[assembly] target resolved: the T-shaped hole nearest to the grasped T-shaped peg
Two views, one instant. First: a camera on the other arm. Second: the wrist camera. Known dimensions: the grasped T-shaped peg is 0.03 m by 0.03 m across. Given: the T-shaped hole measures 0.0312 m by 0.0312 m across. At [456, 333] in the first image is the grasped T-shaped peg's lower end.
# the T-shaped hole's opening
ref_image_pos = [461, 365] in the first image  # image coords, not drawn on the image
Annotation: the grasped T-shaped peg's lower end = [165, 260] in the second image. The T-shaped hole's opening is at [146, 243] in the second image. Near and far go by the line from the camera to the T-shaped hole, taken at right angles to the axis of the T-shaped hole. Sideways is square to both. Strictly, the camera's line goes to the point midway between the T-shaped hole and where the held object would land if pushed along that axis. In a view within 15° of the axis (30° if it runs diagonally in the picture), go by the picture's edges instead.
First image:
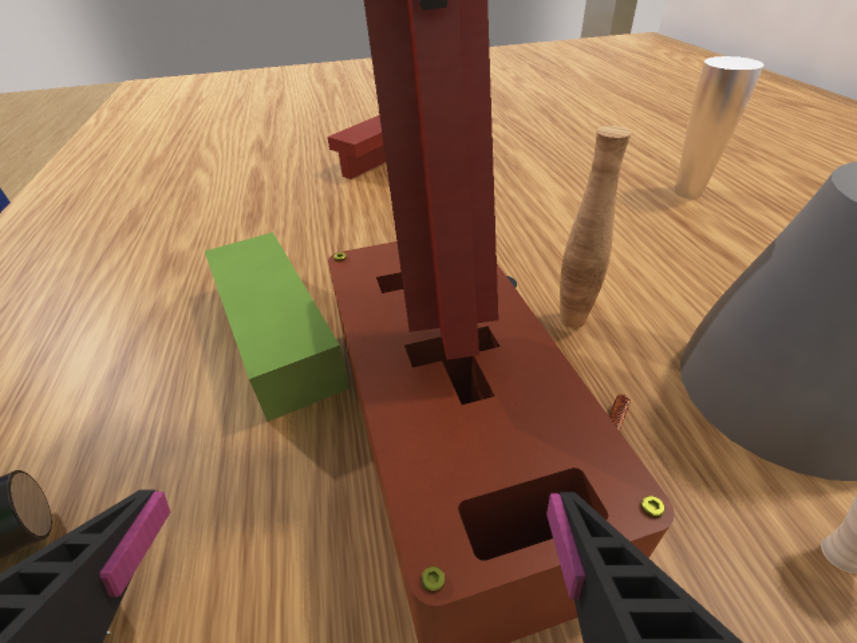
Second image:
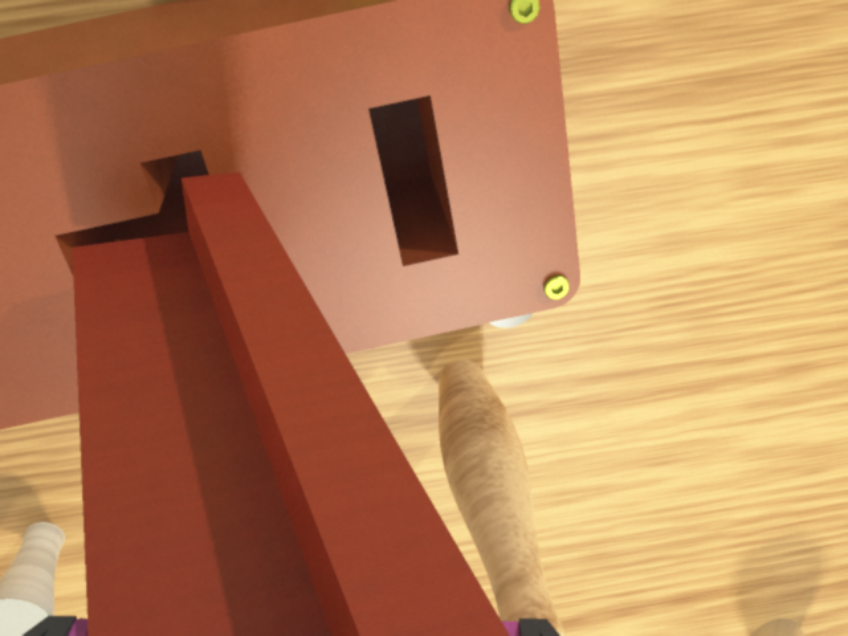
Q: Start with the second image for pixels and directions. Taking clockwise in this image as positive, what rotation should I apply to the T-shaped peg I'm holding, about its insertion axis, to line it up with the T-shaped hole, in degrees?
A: -11°
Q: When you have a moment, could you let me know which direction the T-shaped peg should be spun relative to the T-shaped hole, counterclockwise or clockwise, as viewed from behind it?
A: Counterclockwise
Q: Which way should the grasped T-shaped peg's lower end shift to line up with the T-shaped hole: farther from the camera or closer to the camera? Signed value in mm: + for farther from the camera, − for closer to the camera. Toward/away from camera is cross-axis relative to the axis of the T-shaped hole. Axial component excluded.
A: 3
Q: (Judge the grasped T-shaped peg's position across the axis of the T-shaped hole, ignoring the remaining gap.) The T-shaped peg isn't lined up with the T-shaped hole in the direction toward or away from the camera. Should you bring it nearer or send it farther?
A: Farther
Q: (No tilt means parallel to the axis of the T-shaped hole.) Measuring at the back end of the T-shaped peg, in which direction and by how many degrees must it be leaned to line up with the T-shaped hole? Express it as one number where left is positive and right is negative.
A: +11°
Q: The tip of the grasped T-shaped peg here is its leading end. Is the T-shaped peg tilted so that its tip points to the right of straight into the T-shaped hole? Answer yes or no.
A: no
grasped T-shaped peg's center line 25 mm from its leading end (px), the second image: [181, 321]
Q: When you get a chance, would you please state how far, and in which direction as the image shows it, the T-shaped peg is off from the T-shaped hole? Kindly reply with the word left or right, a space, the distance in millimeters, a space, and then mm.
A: right 4 mm
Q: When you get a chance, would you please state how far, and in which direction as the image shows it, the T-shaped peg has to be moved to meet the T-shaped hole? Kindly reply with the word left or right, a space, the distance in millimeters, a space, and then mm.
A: left 4 mm
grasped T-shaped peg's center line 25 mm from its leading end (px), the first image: [450, 260]
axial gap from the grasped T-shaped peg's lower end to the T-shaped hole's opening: 10 mm
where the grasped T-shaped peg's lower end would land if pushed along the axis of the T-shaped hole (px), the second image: [172, 237]
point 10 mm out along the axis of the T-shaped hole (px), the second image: [137, 267]
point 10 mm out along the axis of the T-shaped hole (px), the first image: [461, 343]
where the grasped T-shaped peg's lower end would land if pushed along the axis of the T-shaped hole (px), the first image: [456, 355]
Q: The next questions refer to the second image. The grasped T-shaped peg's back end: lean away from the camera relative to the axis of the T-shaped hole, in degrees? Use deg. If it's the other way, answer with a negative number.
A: -8
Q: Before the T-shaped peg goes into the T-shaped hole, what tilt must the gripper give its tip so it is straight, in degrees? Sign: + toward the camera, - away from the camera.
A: +8°
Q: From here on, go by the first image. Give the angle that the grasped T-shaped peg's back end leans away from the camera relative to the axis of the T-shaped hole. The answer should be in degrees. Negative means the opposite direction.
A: 13
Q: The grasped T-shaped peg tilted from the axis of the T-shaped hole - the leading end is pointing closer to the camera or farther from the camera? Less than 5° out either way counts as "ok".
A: closer
